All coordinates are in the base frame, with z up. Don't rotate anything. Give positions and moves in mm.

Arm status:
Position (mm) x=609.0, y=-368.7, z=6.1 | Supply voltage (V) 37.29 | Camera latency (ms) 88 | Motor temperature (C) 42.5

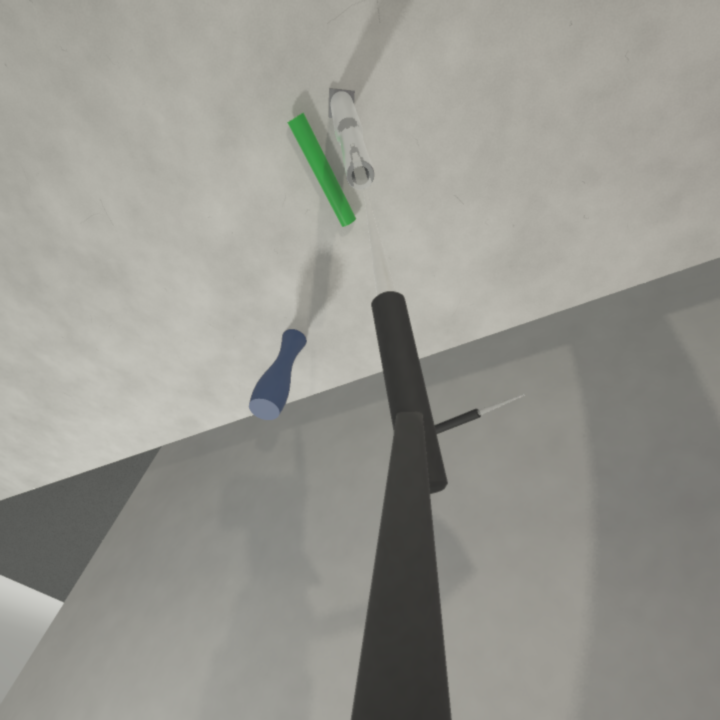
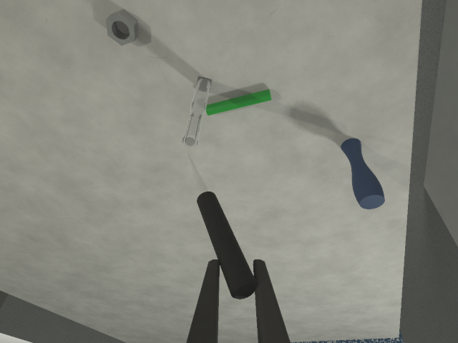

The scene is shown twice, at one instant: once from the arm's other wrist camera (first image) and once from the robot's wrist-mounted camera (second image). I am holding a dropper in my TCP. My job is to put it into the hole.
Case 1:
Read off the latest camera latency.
88 ms

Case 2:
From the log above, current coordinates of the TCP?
x=609.0, y=-368.7, z=6.1
